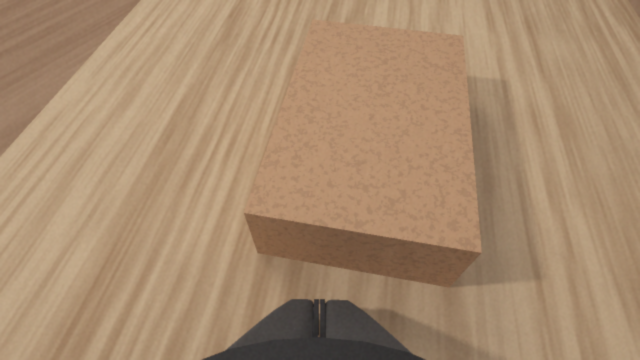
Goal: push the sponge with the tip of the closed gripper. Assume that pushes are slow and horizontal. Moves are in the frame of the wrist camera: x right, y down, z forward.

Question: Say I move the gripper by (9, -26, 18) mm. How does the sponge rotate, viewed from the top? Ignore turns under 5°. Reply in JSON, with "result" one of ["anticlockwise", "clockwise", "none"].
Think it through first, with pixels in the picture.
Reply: The push goes from (319, 318) to (345, 226).
In the picture, it goes mostly up.
The center of mass is at (370, 133). Projected to the push's height, it's at (368, 144).
The push's line passes through the center of mass.
Pushing up, through the center of mass, slides it with almost no turn.
Answer: {"result": "none"}

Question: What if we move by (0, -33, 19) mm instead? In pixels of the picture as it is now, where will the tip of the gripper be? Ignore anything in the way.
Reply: (319, 206)

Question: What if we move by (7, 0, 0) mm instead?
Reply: (342, 318)
